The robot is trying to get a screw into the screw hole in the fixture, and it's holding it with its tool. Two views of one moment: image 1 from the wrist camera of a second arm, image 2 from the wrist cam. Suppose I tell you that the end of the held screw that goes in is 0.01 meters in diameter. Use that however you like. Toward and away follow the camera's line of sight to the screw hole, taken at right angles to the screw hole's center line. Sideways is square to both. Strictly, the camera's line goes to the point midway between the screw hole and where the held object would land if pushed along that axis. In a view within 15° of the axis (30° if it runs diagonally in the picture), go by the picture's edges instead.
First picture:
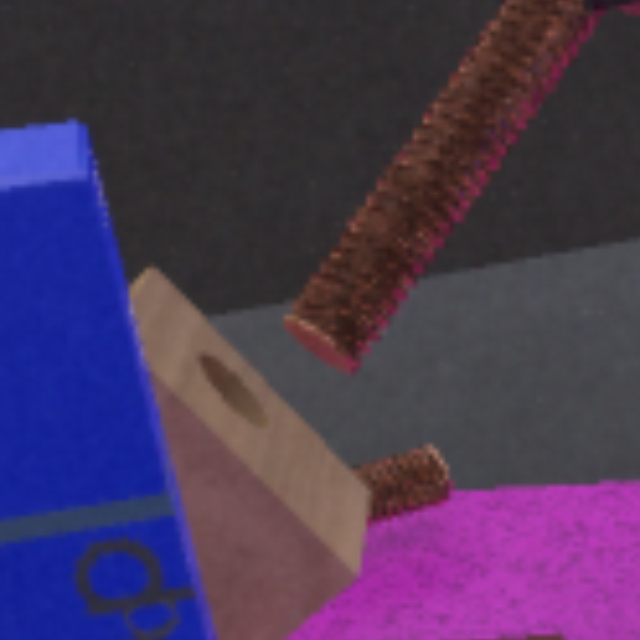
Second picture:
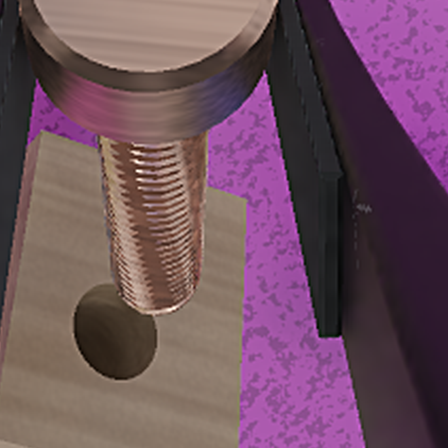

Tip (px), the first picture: [318, 347]
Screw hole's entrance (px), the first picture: [234, 391]
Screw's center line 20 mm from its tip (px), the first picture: [416, 205]
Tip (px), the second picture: [156, 269]
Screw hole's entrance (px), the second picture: [115, 330]
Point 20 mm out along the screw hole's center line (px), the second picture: [200, 257]
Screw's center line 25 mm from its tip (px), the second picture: [154, 181]
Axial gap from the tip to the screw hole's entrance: 11 mm
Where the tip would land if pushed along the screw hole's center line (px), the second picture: [114, 306]
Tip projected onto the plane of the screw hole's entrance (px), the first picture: [251, 407]
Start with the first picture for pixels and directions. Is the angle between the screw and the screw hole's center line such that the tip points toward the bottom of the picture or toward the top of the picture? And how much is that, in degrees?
12° down
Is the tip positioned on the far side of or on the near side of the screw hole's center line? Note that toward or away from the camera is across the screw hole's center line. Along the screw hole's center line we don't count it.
Far side
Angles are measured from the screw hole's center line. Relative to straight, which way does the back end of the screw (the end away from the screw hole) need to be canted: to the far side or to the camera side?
Camera side
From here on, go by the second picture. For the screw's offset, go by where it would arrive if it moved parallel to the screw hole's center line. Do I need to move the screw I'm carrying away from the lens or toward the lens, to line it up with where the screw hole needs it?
I need to move it toward the lens.
